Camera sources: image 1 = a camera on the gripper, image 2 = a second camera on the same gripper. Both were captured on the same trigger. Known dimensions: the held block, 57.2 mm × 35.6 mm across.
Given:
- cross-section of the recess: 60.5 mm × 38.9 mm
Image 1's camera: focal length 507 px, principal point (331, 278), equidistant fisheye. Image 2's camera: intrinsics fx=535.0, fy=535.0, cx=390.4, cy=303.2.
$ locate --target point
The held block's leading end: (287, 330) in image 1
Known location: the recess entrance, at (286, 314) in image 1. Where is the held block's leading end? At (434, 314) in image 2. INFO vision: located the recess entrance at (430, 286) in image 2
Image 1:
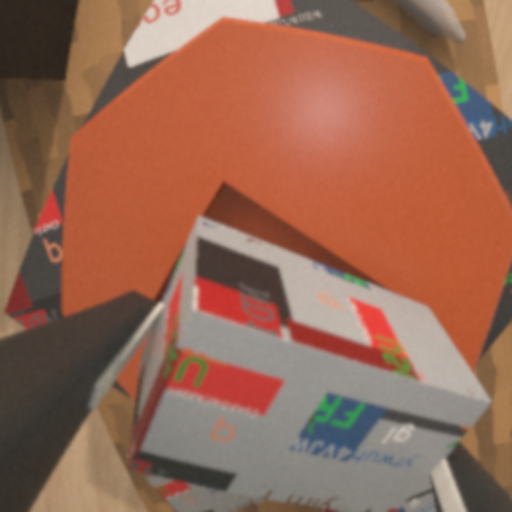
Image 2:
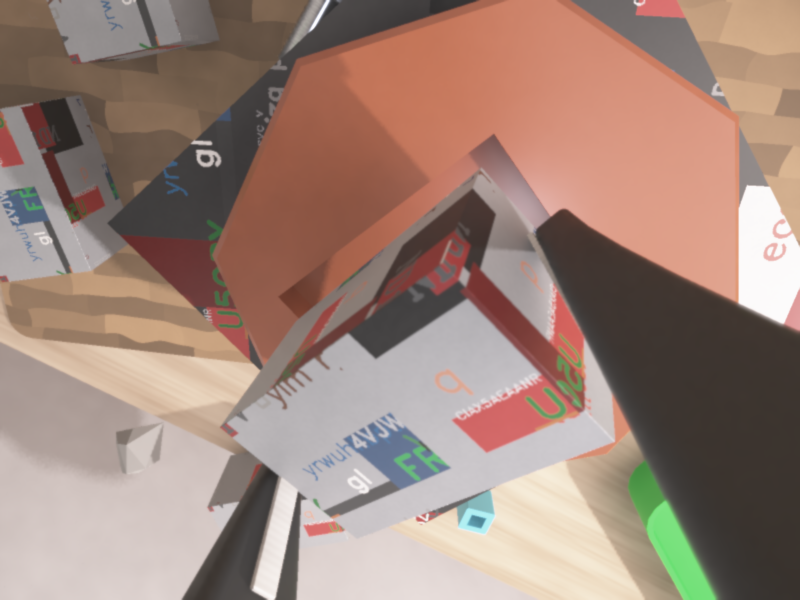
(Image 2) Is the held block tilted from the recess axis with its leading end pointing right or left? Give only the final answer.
right
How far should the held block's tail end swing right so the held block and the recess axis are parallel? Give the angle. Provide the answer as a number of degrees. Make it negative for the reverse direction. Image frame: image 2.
14
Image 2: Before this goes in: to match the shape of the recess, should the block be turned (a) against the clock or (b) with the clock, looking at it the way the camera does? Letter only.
b
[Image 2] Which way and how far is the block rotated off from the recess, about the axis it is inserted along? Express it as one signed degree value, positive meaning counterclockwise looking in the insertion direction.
+7°
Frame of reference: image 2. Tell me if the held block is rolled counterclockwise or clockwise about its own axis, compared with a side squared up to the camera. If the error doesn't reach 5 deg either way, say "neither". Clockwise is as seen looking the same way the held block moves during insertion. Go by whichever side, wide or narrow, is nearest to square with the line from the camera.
clockwise
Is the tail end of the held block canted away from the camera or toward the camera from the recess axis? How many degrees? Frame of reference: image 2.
away, 7 deg
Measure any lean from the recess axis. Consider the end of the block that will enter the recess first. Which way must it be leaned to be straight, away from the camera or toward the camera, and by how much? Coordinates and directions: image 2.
Away from the camera, 7°
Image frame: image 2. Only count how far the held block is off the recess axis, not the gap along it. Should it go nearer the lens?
Yes
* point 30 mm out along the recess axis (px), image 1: (276, 374)
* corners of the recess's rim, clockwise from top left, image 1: (223, 180), (430, 316), (341, 424), (148, 309)
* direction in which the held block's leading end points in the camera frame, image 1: [-0.21, -0.48, 0.85]
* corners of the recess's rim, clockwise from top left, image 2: (277, 296), (493, 133), (590, 275), (381, 404)
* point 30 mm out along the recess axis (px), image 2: (433, 355)
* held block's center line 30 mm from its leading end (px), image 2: (396, 415)
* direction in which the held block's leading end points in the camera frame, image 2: [0.27, -0.55, 0.79]
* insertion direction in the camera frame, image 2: [0.05, -0.45, 0.89]
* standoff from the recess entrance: 11.6 mm
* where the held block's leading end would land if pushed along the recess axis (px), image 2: (432, 291)
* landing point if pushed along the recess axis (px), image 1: (290, 310)
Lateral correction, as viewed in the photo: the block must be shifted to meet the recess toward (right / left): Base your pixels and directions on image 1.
Left
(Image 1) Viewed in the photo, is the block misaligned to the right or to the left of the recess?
Right
